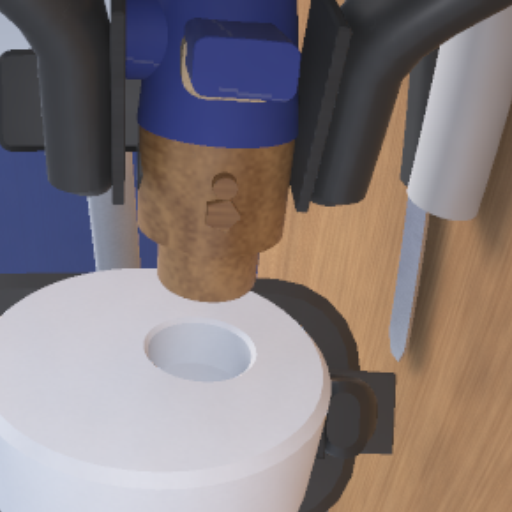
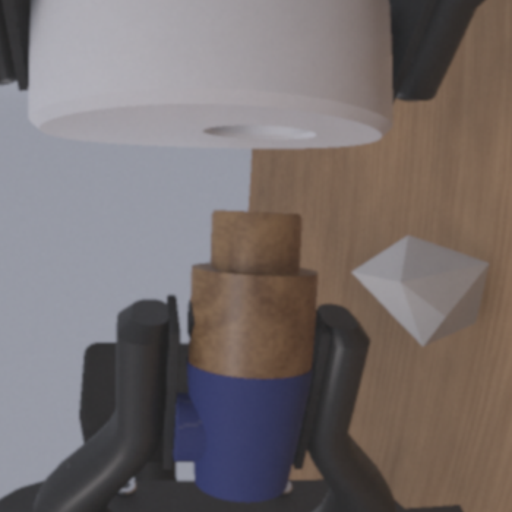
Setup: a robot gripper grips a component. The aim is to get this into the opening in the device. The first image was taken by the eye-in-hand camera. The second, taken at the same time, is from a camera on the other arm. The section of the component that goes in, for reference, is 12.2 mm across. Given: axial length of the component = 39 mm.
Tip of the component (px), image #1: (205, 278)
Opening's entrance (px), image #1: (200, 347)
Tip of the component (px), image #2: (257, 211)
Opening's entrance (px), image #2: (259, 132)
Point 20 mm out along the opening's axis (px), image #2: (255, 280)
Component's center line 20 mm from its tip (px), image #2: (250, 356)
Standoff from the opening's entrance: 11 mm
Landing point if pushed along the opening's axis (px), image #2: (258, 132)
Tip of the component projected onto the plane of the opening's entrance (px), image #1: (199, 347)
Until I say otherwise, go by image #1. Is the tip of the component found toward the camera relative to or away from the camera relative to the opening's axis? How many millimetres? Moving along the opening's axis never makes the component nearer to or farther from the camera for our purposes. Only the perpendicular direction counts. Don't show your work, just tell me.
0 mm
